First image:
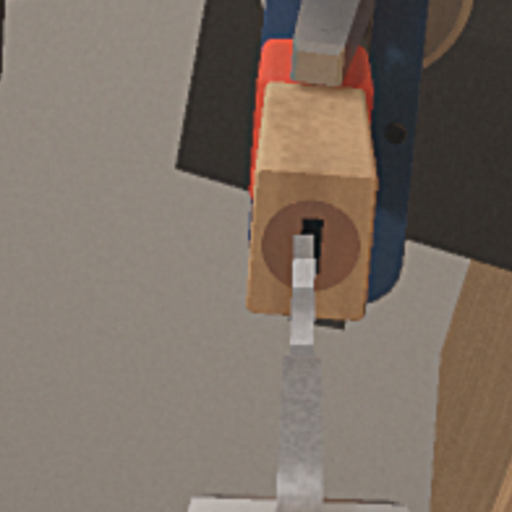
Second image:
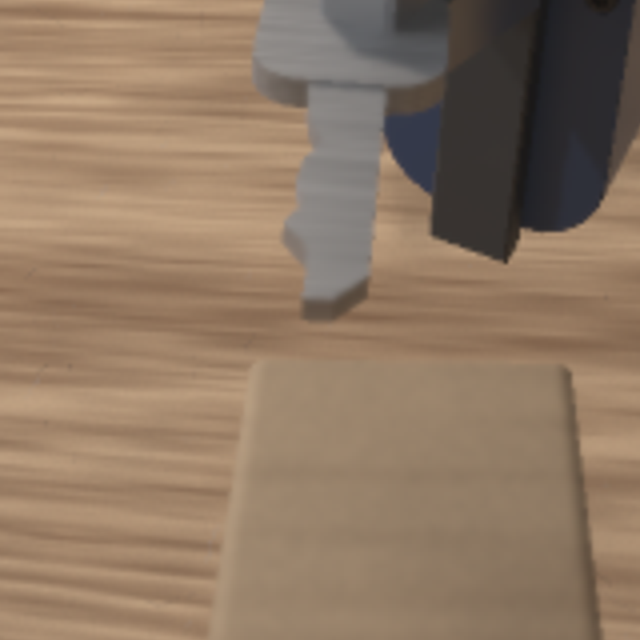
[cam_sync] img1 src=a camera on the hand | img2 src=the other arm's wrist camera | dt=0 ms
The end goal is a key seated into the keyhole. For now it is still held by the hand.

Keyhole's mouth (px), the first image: [310, 246]
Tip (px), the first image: [303, 243]
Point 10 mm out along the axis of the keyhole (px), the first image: [310, 290]
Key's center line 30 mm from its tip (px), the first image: [300, 432]
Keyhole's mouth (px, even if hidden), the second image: [409, 446]
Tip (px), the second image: [316, 309]
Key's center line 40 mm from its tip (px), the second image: [354, 35]
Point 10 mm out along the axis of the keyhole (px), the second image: [411, 343]
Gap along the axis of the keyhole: 11.9 mm
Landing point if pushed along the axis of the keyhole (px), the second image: [303, 430]
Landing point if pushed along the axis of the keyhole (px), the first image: [304, 194]
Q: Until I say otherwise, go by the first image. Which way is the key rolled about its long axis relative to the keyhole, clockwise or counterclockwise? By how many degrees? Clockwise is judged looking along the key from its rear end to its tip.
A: Counterclockwise, 3 deg
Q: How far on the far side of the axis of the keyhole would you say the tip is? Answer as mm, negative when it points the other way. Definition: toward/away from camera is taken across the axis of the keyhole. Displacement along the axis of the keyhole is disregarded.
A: -7.7
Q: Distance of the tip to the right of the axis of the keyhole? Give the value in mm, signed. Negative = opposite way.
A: -0.9
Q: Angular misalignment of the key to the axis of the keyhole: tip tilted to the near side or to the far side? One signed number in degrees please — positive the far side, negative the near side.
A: -1
